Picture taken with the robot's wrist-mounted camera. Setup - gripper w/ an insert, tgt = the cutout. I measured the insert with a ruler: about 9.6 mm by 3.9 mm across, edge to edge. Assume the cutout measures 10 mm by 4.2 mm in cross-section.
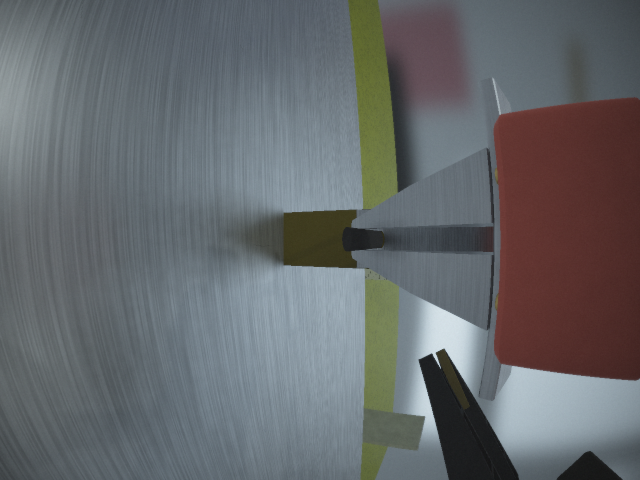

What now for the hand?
It's lined up and straight, so push it straight in.
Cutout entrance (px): (380, 239)
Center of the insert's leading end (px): (379, 239)
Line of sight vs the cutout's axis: 13°
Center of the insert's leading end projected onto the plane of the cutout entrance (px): (380, 239)
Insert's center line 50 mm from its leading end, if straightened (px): (352, 239)
